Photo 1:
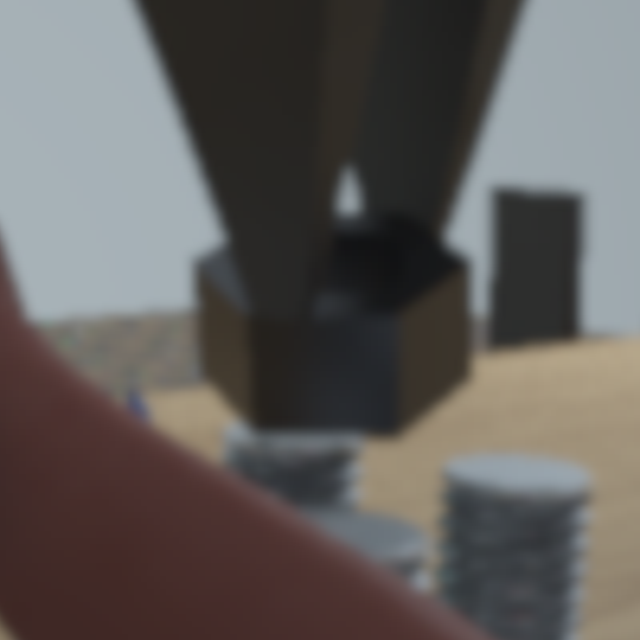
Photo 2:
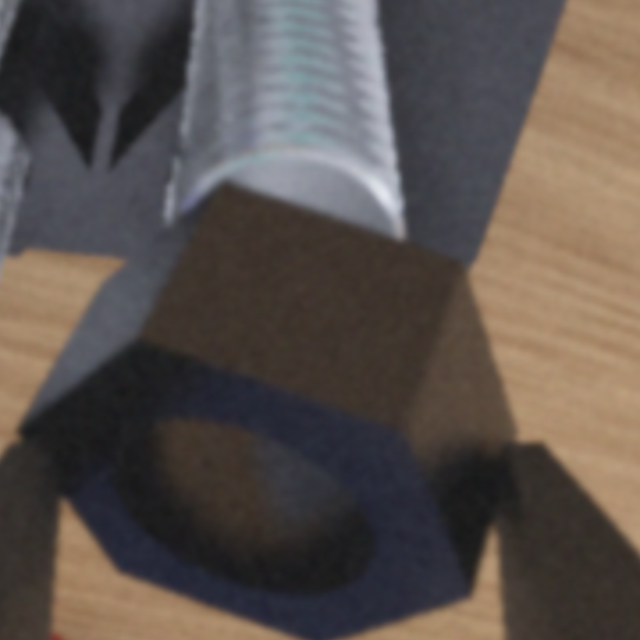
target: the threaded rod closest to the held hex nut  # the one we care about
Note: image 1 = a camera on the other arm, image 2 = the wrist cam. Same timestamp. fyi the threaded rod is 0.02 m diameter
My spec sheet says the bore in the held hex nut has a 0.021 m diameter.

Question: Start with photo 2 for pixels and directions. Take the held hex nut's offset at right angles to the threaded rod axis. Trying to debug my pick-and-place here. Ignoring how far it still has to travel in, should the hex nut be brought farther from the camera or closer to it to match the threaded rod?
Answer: Closer
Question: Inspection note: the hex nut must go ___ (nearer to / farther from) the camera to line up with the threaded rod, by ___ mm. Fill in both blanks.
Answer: Nearer to, 5.3 mm
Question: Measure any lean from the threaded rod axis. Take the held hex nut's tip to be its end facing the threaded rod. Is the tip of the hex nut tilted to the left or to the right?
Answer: The tip is tilted to the right.
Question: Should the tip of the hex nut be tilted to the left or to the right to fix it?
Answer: The tip should be tilted to the left.
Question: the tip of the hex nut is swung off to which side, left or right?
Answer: right
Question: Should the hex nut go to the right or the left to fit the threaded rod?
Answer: It should go to the left.
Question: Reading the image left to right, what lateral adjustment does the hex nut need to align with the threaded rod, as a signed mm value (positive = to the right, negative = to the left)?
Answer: -1.4 mm
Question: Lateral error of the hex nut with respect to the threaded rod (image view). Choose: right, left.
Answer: Right
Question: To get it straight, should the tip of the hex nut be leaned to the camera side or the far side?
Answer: Lean it 5° to the far side.
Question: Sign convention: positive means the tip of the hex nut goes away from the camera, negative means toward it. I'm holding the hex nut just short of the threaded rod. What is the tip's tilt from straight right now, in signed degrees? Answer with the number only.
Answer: -5
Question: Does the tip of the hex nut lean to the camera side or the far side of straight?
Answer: It leans to the camera side, by 5°.
